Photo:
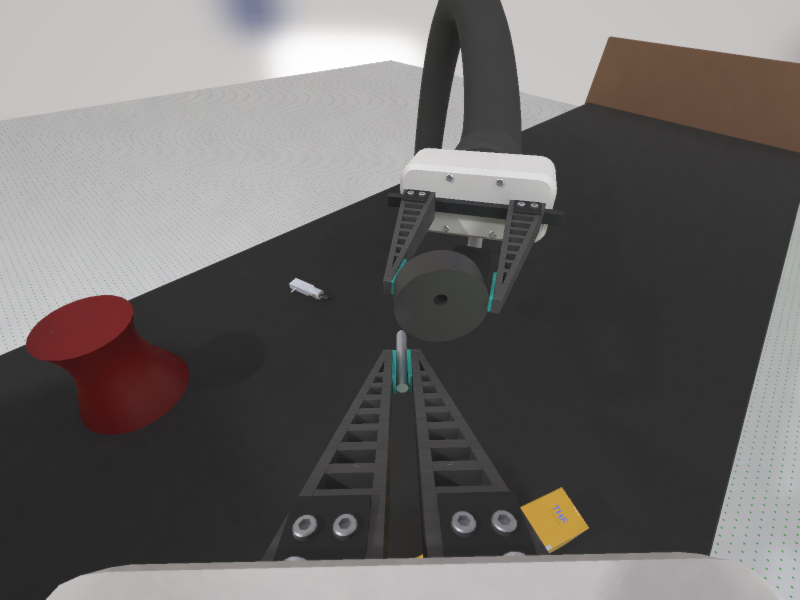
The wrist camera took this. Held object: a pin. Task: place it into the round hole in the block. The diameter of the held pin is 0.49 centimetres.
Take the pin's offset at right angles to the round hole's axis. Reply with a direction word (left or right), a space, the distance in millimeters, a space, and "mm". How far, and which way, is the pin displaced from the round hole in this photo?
left 21 mm
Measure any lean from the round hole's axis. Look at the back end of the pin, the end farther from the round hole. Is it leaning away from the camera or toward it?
Toward it
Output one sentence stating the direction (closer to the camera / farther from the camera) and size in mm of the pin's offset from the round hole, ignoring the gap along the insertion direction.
The pin is 17 mm farther from the camera.
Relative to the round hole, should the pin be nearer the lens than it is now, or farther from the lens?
Nearer
